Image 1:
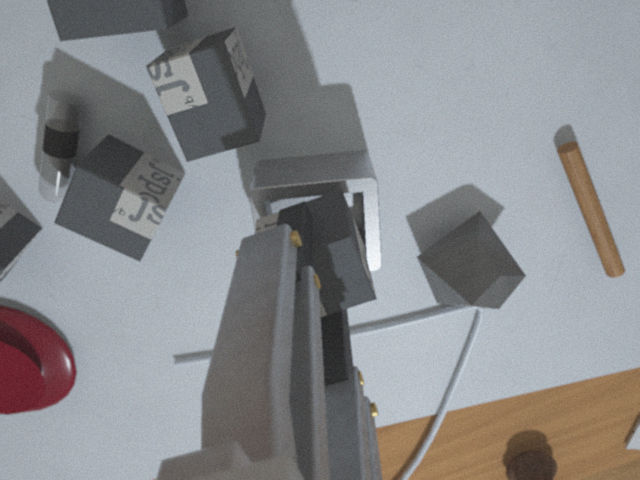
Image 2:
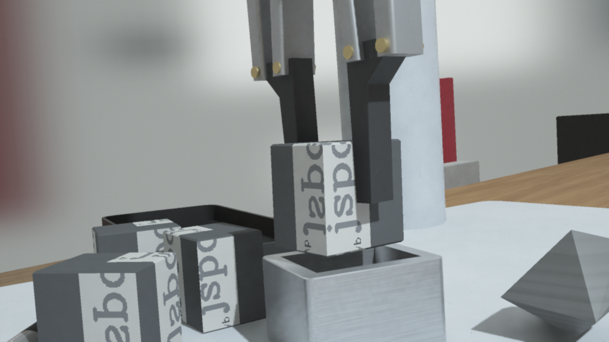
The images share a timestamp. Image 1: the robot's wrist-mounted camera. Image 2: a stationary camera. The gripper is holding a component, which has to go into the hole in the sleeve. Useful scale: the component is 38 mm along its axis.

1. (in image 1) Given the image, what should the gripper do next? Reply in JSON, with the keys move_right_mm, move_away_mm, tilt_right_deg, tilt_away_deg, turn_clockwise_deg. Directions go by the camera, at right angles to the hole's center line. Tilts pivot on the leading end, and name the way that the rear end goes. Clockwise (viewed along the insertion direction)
{"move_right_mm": 2.6, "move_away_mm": 1.9, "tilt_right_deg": -1, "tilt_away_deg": 0, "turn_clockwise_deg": 15}
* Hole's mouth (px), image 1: [317, 231]
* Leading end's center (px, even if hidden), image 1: [311, 233]
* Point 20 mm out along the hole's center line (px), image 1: [318, 256]
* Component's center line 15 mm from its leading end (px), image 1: [312, 251]
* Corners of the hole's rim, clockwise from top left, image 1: [264, 201], [363, 191], [367, 259], [275, 268]
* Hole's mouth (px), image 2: [348, 256]
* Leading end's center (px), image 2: [339, 244]
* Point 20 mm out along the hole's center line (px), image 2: [345, 202]
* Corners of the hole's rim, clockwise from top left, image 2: [280, 256], [374, 242], [421, 256], [316, 273]
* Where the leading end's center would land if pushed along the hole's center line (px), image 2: [340, 256]
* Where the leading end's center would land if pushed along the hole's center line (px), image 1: [311, 227]
